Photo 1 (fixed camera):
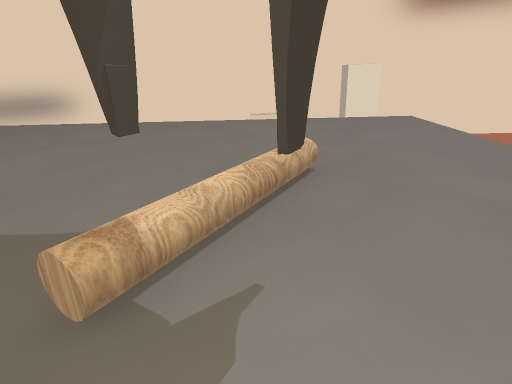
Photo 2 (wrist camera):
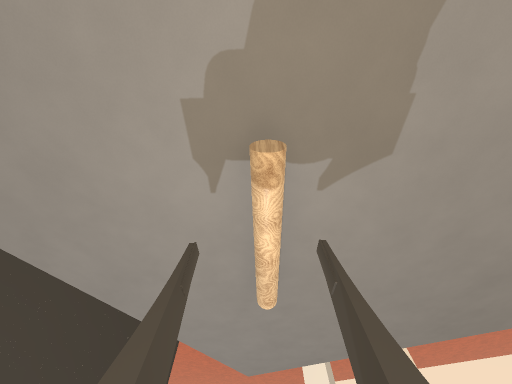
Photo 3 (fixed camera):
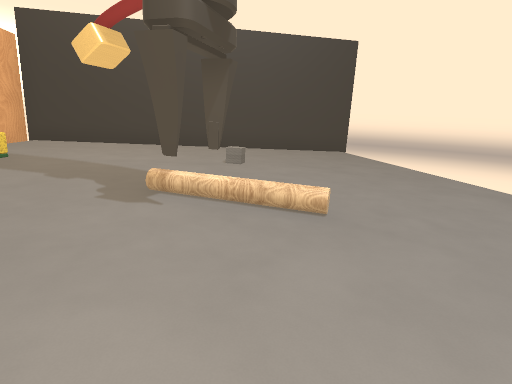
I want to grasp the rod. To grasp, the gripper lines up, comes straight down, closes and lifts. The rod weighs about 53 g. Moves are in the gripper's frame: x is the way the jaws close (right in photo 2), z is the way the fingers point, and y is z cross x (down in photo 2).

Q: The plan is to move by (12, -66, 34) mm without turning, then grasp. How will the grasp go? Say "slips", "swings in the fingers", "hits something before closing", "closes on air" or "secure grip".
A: closes on air
